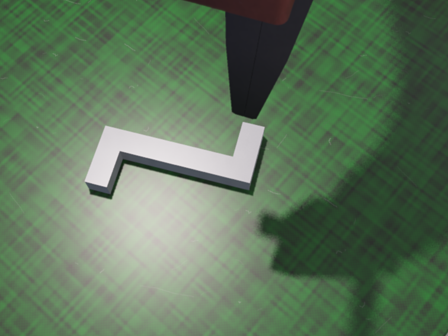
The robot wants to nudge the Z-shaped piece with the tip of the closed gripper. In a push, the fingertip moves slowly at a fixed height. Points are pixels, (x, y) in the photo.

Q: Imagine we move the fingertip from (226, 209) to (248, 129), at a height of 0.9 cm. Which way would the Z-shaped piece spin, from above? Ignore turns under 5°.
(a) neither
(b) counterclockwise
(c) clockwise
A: b
